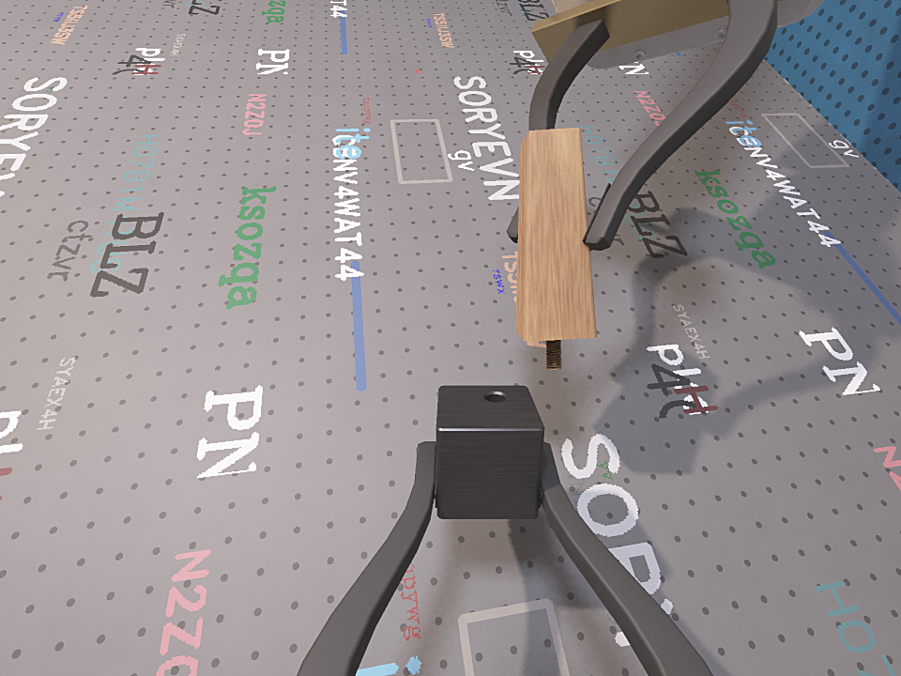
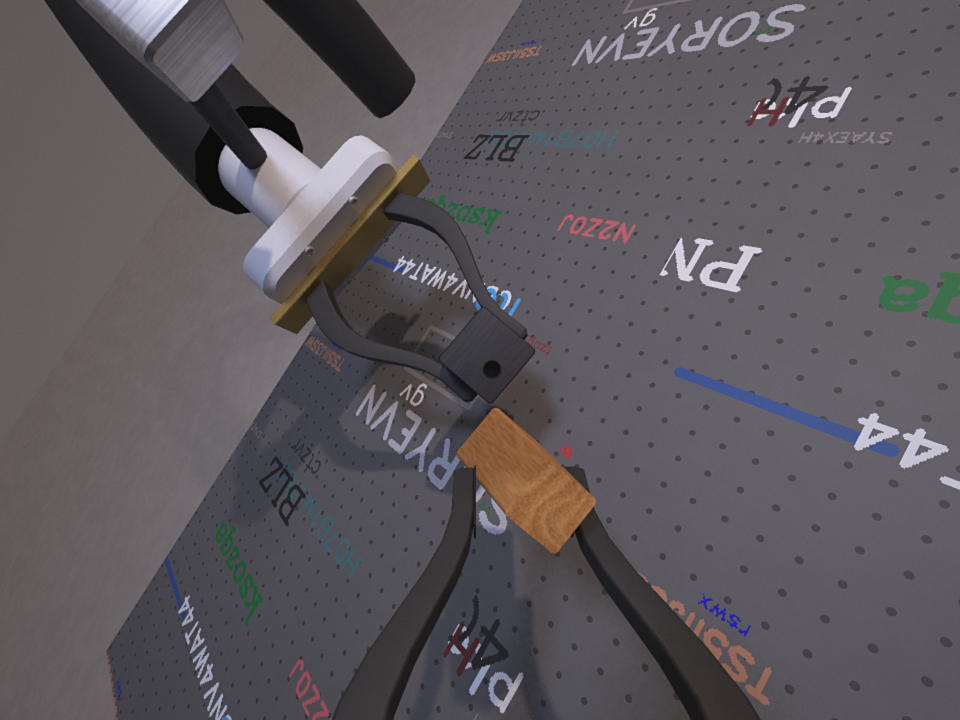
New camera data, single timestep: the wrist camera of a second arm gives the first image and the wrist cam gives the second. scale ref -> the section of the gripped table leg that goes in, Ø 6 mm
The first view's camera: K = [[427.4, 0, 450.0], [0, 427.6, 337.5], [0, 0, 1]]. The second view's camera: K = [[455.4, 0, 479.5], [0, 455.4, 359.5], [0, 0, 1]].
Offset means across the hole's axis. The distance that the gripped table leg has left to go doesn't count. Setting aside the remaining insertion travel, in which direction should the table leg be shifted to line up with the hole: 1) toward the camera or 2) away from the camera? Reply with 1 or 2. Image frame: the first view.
1
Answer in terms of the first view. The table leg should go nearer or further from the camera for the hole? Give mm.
Nearer, 25.3 mm.
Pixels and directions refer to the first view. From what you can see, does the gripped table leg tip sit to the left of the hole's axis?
No
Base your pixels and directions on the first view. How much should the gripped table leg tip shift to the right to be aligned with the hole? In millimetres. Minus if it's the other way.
-20.0
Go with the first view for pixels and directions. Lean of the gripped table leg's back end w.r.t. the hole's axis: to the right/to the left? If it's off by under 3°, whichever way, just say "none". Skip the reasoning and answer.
Left
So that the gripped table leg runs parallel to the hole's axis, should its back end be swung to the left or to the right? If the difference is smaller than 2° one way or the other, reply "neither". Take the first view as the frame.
Right
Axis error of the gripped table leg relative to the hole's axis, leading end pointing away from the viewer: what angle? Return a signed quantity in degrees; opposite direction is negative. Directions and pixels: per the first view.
-8.1
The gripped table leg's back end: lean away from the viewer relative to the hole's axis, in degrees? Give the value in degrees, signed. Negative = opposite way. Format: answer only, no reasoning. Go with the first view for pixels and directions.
8.1
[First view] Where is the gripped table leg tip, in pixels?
[554, 368]
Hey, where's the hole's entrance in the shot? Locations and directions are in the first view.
[495, 396]
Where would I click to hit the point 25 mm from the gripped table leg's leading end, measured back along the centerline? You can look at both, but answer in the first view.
[552, 303]
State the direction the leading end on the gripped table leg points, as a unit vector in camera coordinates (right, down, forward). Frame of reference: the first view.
[0.06, 0.99, 0.15]
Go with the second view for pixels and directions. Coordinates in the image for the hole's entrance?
[492, 369]
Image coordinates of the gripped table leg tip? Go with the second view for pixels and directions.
[492, 443]
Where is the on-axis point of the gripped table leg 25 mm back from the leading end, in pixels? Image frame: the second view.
[504, 456]
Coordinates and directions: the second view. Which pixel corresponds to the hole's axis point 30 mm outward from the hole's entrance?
[494, 367]
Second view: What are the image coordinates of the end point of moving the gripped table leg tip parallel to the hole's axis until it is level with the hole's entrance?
[492, 443]
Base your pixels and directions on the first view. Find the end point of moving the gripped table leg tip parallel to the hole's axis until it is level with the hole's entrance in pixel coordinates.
[553, 372]
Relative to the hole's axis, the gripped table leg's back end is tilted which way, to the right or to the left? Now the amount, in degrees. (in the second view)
8.9° right
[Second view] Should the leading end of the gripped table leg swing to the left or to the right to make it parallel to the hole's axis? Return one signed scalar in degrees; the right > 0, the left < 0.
8.9
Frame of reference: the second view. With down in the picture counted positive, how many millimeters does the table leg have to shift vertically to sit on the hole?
-32.3 mm
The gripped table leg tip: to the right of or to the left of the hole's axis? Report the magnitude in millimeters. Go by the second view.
0.2 mm right
